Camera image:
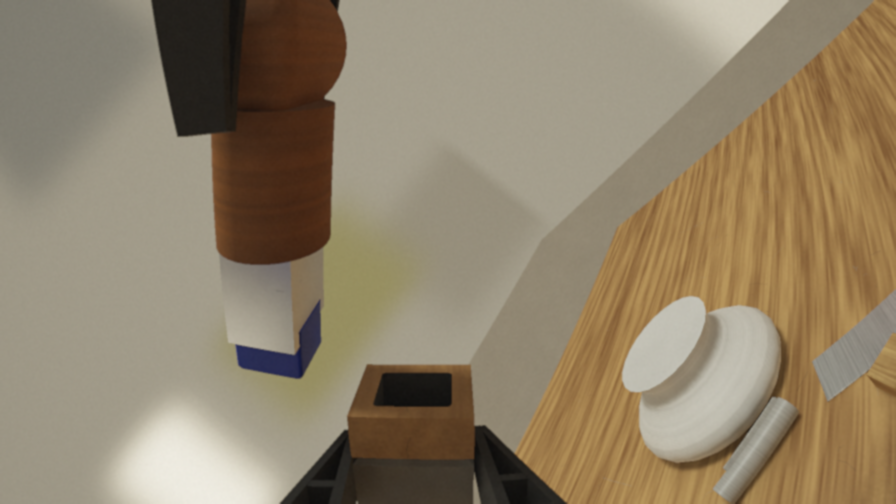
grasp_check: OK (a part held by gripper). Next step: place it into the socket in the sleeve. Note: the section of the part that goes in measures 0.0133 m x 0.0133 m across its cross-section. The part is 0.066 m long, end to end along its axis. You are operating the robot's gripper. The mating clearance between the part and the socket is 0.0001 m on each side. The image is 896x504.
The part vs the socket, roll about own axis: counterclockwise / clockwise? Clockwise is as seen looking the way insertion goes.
clockwise

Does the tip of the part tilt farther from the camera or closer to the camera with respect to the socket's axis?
farther

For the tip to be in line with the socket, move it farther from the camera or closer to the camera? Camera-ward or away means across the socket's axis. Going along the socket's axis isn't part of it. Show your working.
Tip at [280, 355], socket at [414, 388]
Gap along the axis ≈ 4.1 mm
Pushed straight in, it lands at [283, 374]
Its miss has a component of 25.1 px farther from the camera
Scale that way ≈ 2.32 px/mm
Offset = 25.1 / 2.32 = 10.8 mm
So: closer

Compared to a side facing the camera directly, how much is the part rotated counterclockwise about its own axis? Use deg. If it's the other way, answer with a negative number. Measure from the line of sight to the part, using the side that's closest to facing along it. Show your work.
Across its tip, its midline runs from [251, 350] to [311, 360]
Square to the camera, that would run from [249, 357] to [312, 353]
So it's rolled about 23° clockwise
So: -23

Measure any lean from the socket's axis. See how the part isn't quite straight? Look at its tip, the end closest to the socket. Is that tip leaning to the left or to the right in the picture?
Left

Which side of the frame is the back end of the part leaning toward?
Right
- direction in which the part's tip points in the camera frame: [-0.10, 0.92, 0.38]
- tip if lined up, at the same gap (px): [413, 368]
